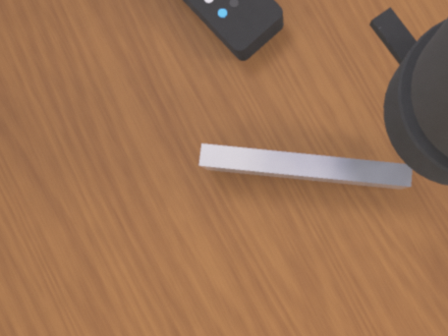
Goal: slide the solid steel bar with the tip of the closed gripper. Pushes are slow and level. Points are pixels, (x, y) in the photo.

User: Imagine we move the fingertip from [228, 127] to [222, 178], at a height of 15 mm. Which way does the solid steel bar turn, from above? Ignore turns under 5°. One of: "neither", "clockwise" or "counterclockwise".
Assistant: counterclockwise
